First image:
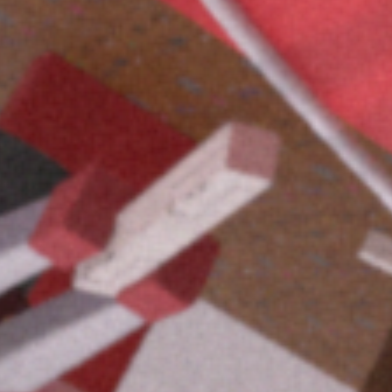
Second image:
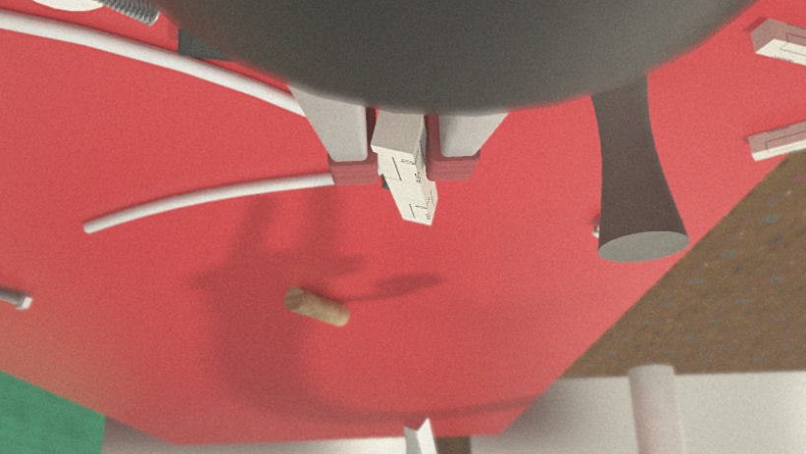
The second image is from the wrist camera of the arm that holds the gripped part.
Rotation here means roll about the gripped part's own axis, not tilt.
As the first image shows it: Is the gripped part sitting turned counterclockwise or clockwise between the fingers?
Counterclockwise
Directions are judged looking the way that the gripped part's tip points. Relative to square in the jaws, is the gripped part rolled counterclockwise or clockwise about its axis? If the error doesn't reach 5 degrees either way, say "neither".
Clockwise
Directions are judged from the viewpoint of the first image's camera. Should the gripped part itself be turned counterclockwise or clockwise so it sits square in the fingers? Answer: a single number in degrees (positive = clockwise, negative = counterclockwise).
+17
